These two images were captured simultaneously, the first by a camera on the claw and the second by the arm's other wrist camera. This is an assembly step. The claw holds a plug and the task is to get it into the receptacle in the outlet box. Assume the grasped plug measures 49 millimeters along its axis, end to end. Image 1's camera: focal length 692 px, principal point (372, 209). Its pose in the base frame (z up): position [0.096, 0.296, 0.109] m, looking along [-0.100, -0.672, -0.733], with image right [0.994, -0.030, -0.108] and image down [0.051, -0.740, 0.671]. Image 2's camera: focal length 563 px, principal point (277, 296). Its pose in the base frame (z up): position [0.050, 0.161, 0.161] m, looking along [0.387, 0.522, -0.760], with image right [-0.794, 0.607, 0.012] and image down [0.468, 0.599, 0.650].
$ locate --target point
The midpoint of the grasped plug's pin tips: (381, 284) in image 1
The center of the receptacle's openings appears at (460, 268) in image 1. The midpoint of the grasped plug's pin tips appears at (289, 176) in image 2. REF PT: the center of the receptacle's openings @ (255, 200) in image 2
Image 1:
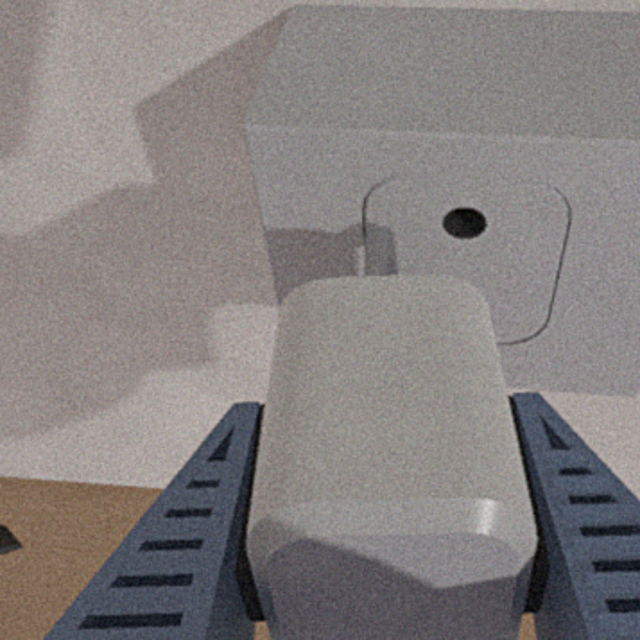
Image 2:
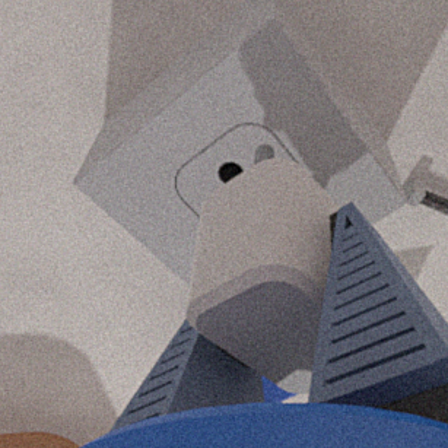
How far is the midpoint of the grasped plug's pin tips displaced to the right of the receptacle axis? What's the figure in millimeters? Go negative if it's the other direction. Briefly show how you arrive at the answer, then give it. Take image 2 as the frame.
Tip at (289, 176), receptacle at (255, 200)
Gap along the axis ≈ 3.1 mm
Pushed straight in, it lands at (289, 170)
Its miss has a component of 34.7 px right
Scale that way ≈ 4.01 px/mm
Offset = 34.7 / 4.01 = 8.7 mm
=> 8.7
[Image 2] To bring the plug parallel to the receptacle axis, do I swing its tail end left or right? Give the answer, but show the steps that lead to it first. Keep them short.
Tip at (289, 176)
30 mm back along its center line: (289, 269)
If it were straight, that would be at (294, 250)
The difference has a component of 4.2 px left
At about 4.92 px/mm, that's 4.2 / 4.92 = 0.9 mm
Its tail end leans asin(0.9 / 30) = 2° that way, so its tip points right
=> Right
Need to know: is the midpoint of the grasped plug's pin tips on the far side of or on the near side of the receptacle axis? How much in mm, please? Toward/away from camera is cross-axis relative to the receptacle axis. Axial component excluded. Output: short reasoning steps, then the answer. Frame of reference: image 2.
Image 2: tip at (289, 176), receptacle at (255, 200)
Image 1: tip at (381, 284), receptacle at (460, 268)
Let g be the gap along the axis, d the offset away from image 2's camera, and s the offset to the right in image 2
s ≈ 8.6 mm
In image 2 it looks -5.8 mm out along the axis: 0.51 g + 0.86 d - 0.05 s = -5.8
In image 1 it looks 2.9 mm out along the axis: 0.73 g - 0.53 d - 0.43 s = 2.9
Solving: g = 3.1 mm, d = -8.1 mm
=> Near side, 8.1 mm
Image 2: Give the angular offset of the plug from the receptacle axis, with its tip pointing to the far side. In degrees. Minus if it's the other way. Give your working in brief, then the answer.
If it were straight, the plug would be seen about 29° from end-on
It's seen about 38° from end-on
Its tail end leans 38 - 29 = 9° to the far side, so its tip points to the near side
=> -9
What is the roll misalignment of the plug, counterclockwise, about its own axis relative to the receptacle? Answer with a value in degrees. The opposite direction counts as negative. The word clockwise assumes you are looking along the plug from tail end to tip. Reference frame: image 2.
1
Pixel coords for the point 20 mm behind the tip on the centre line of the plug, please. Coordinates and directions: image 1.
(385, 388)
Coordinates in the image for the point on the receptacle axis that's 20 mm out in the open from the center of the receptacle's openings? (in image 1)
(458, 379)
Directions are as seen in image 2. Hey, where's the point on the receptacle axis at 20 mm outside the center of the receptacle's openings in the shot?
(253, 246)
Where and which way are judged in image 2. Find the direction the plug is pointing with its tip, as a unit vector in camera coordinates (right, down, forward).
[0.02, -0.77, 0.64]
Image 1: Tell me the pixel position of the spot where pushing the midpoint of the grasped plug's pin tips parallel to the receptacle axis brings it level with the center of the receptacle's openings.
(383, 269)
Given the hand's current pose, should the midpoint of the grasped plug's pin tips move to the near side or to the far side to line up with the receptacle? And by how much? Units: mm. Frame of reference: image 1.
Near side, 1.7 mm
